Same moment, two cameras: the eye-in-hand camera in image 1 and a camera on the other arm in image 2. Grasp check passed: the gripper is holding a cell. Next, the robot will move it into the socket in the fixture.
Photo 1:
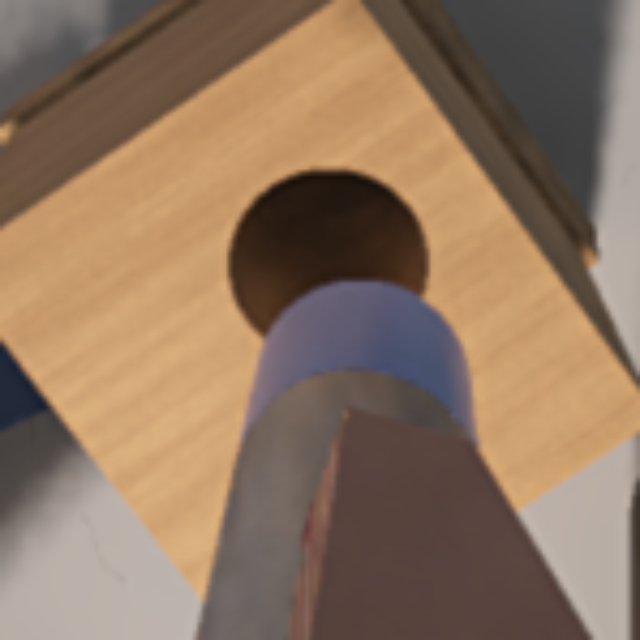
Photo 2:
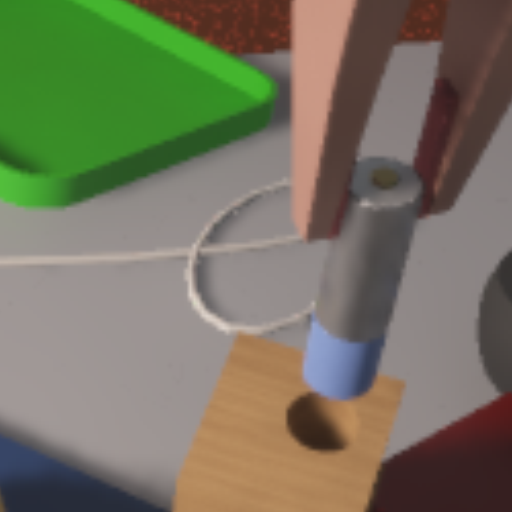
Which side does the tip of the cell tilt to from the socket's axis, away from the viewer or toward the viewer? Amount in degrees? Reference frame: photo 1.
Away, 5 degrees
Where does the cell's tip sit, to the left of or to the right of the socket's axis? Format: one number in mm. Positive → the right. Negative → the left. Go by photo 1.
+2
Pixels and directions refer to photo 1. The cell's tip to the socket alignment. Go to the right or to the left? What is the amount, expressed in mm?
Left, 2 mm
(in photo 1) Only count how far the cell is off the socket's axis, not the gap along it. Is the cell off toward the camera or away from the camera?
away from the camera
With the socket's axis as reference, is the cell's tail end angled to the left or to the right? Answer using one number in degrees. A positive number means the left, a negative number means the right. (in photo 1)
+4
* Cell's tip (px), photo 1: (363, 384)
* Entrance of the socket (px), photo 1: (328, 264)
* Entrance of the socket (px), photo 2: (322, 421)
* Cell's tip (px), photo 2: (338, 374)
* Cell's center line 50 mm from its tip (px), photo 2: (384, 181)
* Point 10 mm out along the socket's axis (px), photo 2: (329, 393)
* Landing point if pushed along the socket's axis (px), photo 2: (324, 428)
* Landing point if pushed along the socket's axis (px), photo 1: (350, 275)
